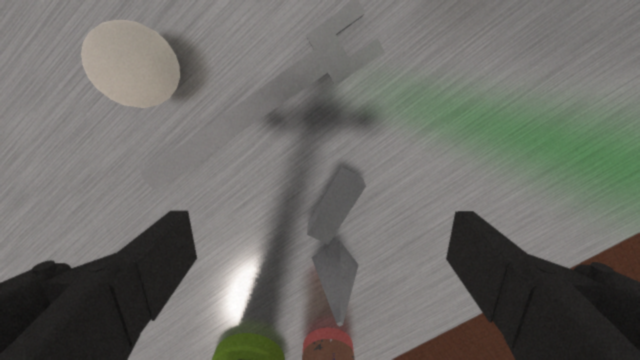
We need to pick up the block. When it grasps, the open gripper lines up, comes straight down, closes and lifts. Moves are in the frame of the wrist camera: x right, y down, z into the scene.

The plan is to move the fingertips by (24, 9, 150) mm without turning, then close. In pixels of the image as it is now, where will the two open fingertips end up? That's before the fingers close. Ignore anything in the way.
(289, 213) and (401, 213)

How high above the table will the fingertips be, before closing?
6 mm

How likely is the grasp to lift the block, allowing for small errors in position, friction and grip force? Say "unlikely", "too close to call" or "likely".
likely

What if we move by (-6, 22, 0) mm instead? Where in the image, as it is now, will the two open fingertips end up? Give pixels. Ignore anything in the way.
(178, 287) and (435, 288)

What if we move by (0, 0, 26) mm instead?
(216, 225) and (426, 225)

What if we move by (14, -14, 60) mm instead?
(258, 194) and (428, 195)

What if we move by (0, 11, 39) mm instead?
(224, 241) and (417, 241)

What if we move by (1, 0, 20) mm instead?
(214, 227) and (434, 227)

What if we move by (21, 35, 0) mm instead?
(241, 317) and (498, 318)

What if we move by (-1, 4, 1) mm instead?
(191, 244) and (447, 245)

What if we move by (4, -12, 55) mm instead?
(240, 197) and (415, 198)
